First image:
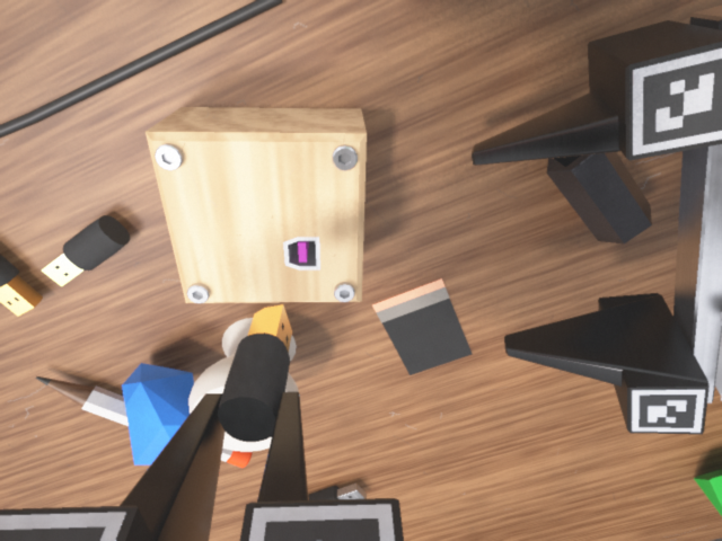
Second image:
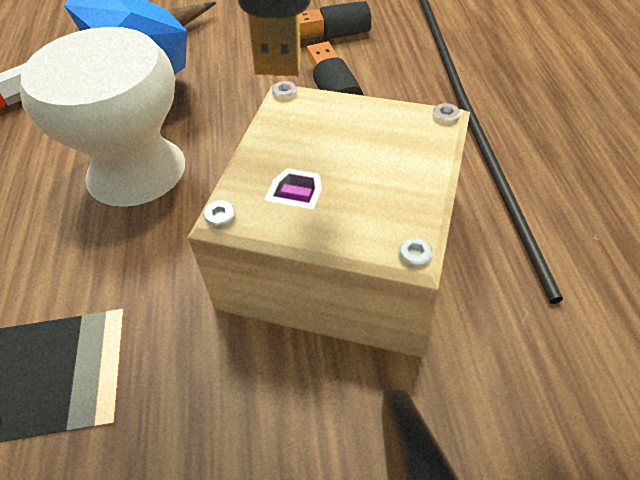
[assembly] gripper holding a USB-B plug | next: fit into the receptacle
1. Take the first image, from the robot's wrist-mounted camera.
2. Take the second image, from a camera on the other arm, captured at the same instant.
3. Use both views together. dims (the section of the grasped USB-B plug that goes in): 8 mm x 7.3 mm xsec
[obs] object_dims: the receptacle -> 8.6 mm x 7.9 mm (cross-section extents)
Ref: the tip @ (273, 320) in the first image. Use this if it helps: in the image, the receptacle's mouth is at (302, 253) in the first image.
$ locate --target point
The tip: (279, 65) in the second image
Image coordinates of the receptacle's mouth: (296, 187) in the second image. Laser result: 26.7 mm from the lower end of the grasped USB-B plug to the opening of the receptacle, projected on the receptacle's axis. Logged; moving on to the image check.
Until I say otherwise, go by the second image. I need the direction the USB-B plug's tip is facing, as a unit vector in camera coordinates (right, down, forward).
[0.00, 0.63, 0.77]

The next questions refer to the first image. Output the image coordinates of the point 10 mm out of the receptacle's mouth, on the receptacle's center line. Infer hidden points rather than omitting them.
(299, 272)

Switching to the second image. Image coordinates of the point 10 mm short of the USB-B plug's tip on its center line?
(275, 14)

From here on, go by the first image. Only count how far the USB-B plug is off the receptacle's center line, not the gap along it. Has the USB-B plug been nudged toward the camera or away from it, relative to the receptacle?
Away from it

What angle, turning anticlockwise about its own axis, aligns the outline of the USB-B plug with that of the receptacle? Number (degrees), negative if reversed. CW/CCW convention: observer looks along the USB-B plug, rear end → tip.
-12

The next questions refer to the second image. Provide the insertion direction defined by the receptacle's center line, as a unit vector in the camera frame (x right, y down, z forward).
[0.04, 0.62, 0.78]

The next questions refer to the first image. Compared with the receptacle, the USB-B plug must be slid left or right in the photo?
Right

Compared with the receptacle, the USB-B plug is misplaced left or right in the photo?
Left

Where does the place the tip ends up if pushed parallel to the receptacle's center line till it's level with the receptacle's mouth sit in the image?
(284, 262)

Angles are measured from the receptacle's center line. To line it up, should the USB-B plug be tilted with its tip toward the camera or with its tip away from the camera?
Tilt it 2° with its tip toward the camera.

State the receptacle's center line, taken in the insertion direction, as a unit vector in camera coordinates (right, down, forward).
[-0.04, -0.53, 0.85]

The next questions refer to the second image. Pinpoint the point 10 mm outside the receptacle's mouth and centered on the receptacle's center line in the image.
(292, 153)

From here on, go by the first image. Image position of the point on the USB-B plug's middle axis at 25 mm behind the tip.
(252, 400)

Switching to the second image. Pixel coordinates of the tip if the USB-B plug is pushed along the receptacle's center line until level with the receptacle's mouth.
(291, 169)

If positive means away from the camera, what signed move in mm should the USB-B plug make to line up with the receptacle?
-6 mm

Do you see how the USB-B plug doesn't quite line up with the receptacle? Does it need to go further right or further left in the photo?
It needs to go further right.

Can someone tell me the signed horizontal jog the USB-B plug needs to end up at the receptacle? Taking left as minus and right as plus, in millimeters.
+1 mm
